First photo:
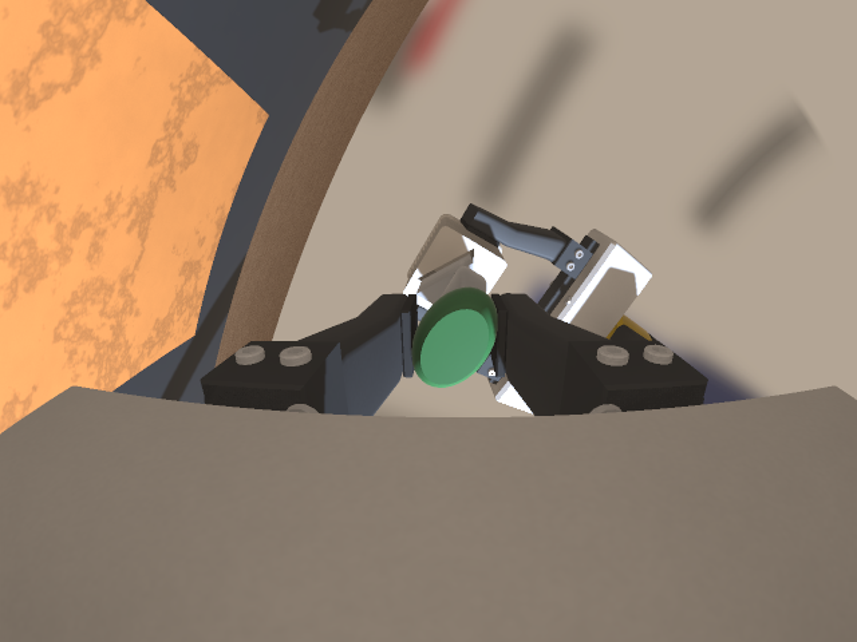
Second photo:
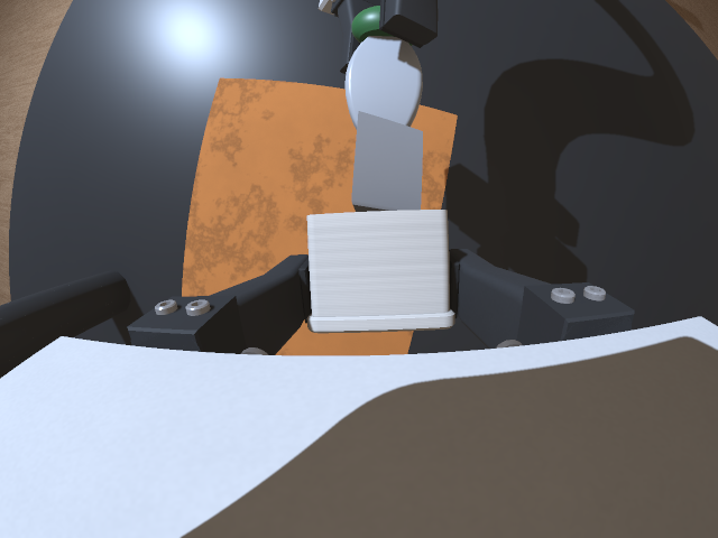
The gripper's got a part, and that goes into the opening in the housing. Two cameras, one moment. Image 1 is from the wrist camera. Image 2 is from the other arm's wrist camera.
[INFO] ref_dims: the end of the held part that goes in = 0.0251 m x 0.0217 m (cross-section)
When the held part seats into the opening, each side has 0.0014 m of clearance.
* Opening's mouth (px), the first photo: [454, 279]
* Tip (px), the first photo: [453, 280]
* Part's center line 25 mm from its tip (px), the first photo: [453, 291]
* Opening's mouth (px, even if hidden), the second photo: [377, 217]
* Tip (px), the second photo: [376, 212]
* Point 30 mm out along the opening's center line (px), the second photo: [373, 130]
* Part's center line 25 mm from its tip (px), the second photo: [380, 142]
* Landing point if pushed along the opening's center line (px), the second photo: [376, 217]
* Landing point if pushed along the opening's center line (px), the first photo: [453, 279]
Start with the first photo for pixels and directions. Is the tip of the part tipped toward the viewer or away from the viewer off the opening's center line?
Away
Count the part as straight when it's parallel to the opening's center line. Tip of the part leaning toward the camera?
No
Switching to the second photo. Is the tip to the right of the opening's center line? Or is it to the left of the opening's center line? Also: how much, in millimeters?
0.2 mm left
